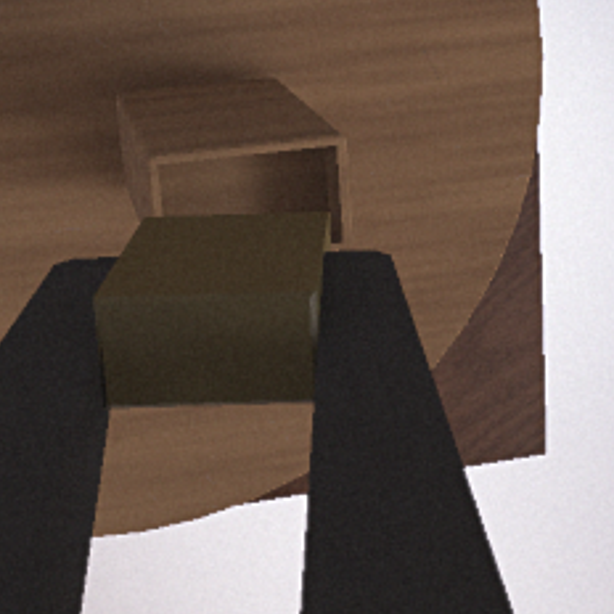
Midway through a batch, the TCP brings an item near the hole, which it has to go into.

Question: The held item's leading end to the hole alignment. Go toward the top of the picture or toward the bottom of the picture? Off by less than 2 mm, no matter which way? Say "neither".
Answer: up

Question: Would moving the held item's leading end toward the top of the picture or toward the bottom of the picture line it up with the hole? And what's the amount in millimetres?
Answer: 3 mm up

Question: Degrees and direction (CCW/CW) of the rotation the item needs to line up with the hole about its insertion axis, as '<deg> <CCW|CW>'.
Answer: 1.5 CCW

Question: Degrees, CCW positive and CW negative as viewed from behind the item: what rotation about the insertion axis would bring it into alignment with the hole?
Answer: 1.5°

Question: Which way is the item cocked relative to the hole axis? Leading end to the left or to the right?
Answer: right

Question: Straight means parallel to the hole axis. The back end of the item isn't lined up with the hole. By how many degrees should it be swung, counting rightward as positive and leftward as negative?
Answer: +14.7°

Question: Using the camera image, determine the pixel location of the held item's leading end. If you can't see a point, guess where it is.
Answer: (240, 260)

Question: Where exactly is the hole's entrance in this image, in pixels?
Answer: (252, 204)

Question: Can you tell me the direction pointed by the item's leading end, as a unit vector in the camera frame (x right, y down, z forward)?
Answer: [-0.02, -0.29, 0.96]

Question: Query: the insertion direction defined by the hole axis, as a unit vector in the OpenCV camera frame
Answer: [-0.27, -0.27, 0.92]

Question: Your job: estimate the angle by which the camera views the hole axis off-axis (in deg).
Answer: 16.4

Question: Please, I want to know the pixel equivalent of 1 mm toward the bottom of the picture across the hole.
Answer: 7.6

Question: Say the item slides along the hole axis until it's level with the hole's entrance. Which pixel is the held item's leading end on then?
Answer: (222, 229)

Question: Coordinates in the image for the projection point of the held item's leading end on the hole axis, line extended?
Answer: (273, 233)
